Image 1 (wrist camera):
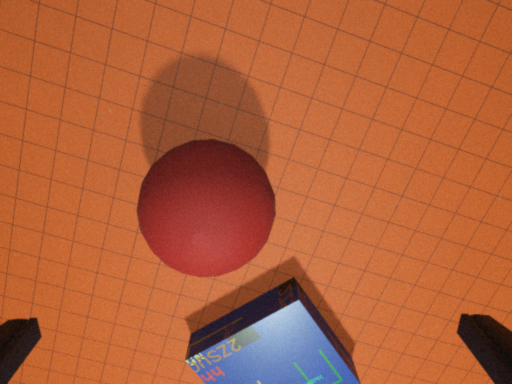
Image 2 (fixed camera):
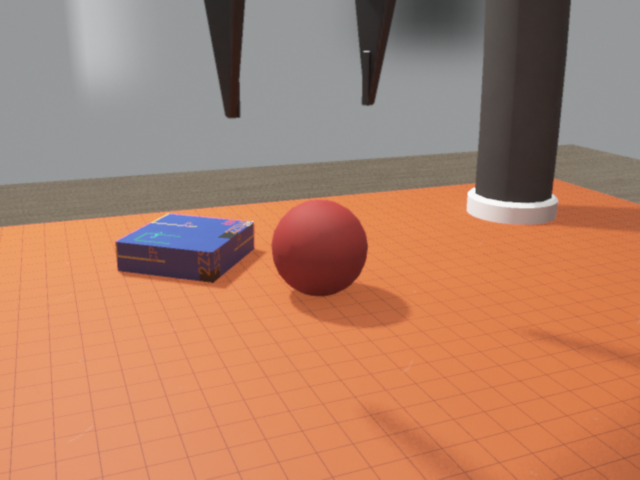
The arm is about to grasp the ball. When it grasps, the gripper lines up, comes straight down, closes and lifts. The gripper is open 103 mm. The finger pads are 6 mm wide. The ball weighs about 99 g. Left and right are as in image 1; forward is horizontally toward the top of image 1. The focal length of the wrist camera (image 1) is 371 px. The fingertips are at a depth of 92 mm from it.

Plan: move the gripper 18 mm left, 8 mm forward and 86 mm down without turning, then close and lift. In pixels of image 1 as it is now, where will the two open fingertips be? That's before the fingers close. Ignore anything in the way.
(97, 183) and (324, 182)

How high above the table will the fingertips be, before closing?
46 mm

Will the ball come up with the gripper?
No.

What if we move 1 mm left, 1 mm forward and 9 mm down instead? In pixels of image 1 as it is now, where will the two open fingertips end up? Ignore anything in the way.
(53, 300) and (438, 297)

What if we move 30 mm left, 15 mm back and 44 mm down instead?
(31, 278) and (308, 276)
